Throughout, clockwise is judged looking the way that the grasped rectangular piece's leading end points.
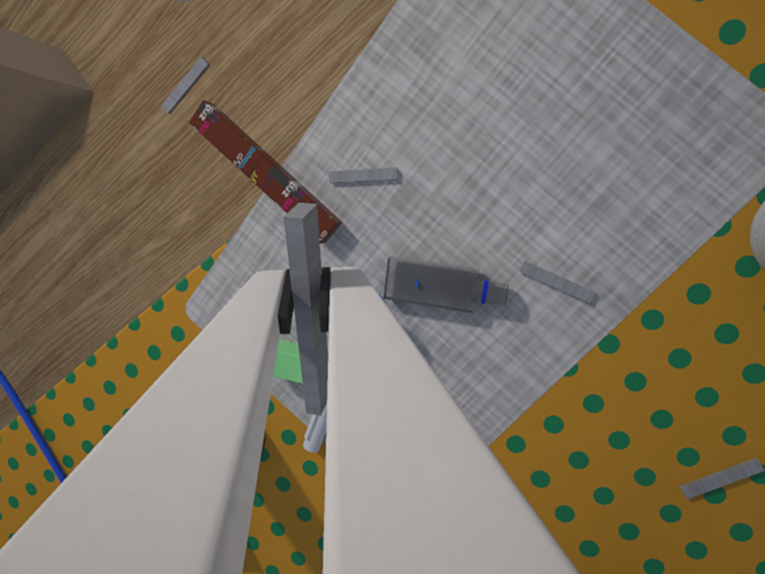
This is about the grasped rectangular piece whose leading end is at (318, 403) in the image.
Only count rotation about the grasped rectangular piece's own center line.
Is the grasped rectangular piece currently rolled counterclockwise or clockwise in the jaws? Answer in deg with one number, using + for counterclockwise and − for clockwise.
-18
